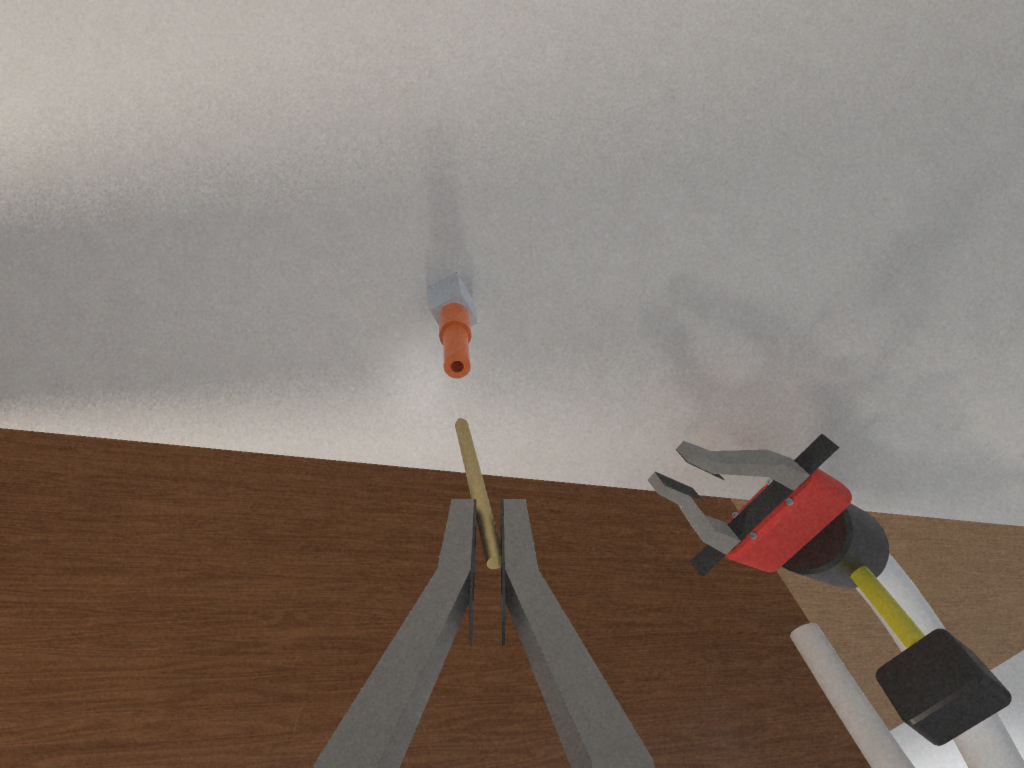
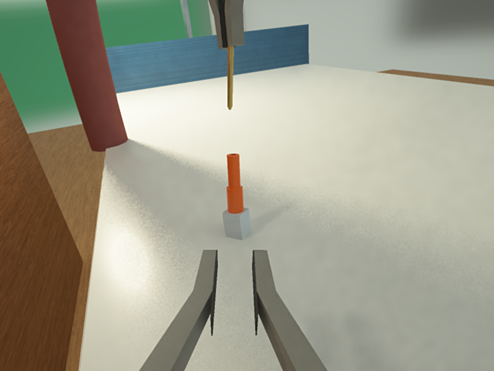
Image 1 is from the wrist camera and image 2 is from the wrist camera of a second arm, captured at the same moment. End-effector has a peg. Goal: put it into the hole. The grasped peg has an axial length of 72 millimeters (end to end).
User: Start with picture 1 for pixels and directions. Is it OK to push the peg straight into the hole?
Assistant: No. Swing the peg's rear end 6 degrees left, pivoting on its tip. Shift the peg 1.1 mm closer to the camera. Then push it straight in.
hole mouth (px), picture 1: [457, 366]
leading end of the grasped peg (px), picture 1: [460, 420]
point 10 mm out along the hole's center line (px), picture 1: [457, 377]
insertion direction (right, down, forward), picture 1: [-0.11, -0.51, 0.86]
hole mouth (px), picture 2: [233, 154]
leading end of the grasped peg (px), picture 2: [229, 109]
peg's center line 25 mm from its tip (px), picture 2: [230, 80]
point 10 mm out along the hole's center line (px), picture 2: [232, 144]
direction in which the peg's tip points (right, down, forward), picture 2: [-0.04, 0.92, 0.40]
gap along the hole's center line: 42.0 mm
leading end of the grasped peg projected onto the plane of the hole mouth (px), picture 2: [232, 155]
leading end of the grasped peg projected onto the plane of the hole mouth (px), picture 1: [457, 368]

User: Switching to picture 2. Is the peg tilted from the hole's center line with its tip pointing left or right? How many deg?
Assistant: 4 degrees left

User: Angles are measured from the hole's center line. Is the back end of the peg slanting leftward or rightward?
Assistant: It slants rightward.
